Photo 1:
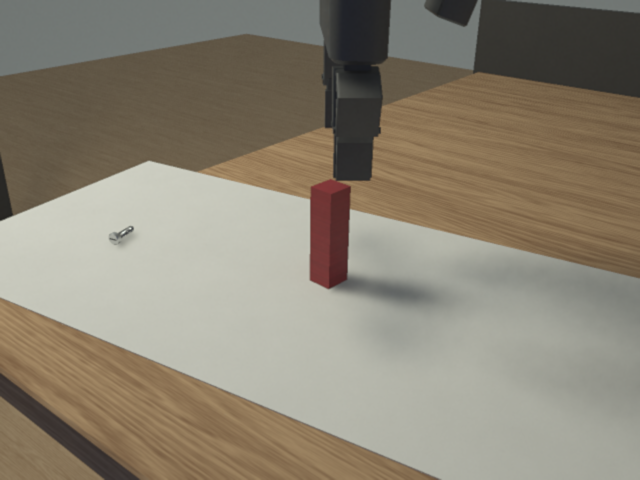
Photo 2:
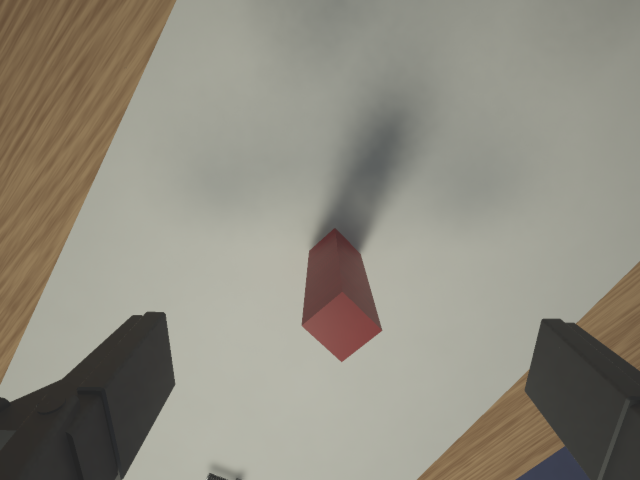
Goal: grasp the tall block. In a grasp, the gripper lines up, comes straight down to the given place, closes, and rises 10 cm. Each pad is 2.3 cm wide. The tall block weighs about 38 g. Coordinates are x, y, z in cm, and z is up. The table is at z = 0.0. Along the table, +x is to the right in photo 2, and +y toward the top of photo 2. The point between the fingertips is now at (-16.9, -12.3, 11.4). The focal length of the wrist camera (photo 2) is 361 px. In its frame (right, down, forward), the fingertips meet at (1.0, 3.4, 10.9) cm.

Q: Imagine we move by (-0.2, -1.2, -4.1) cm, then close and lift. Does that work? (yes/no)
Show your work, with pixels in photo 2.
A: Open fingertips: (208, 313) and (466, 317)
Their height above the table: 7.2 cm
Way in: clear.
The fingers overlap it by 1.2 cm from their tips.
Width at the pads: 3.1 cm
Once gripped, the pads press on it head-on.
Weight: about 38 g
Center of mass: (337, 282), 0.1 cm horizontally from the middle of where it's gripped
The pads can hold that.
Answer: yes

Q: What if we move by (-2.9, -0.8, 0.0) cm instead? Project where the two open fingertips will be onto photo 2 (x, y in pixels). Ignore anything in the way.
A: (82, 371) and (433, 377)

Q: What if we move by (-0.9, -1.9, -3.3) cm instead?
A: (187, 339) and (455, 344)

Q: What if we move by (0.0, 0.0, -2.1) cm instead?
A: (194, 314) and (499, 319)

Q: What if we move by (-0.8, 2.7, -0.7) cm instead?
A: (141, 259) and (508, 265)
